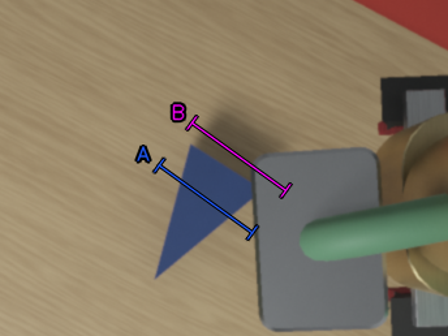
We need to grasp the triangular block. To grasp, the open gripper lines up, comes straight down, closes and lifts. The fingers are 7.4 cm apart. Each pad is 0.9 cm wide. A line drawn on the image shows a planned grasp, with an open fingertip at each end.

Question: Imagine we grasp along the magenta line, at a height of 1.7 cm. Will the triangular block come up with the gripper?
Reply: No
